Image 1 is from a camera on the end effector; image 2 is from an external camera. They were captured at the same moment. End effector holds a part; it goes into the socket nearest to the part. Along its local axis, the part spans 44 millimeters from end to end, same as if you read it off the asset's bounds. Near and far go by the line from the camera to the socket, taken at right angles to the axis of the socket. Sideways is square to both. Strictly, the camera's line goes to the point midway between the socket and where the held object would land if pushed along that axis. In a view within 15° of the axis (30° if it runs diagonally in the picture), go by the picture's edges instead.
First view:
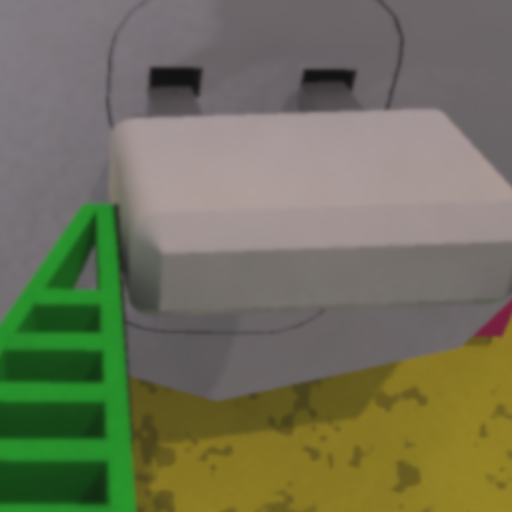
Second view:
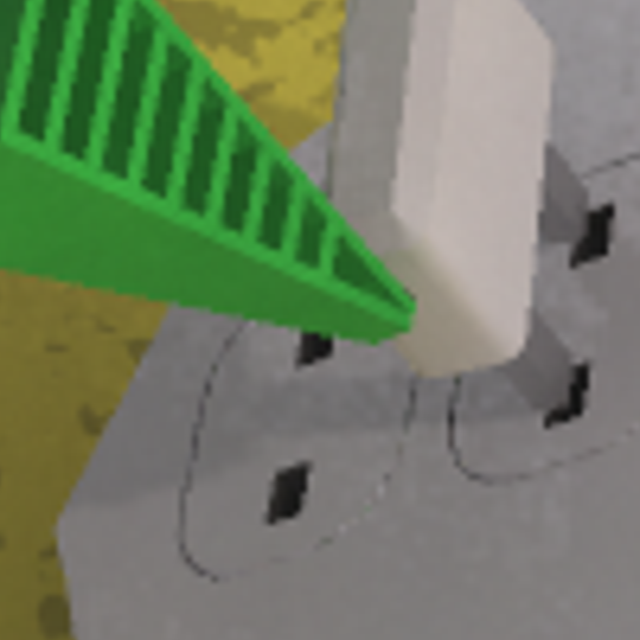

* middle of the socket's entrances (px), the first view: (250, 83)
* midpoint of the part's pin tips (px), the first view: (243, 95)
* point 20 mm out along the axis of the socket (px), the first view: (273, 173)
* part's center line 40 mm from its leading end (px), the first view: (326, 255)
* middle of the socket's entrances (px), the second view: (580, 314)
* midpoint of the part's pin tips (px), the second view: (564, 302)
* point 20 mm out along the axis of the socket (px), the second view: (468, 211)
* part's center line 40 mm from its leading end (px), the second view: (394, 93)
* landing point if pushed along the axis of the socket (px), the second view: (571, 309)
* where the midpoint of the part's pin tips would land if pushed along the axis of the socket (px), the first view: (242, 90)
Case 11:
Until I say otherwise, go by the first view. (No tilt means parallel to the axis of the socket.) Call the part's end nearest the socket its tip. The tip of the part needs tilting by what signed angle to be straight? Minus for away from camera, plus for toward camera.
+9°
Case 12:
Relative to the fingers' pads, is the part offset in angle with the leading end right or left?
left
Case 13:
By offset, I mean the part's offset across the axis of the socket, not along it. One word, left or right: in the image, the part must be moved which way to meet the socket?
right
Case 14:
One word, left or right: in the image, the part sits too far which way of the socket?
left
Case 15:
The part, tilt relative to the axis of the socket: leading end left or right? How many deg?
left, 7 degrees
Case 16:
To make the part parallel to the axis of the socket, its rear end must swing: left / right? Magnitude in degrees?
left, 7 degrees
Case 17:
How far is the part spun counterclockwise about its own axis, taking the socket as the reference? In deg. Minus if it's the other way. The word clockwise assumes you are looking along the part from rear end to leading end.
1
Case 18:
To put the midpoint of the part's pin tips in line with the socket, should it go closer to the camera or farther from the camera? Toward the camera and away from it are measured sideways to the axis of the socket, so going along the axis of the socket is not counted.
closer
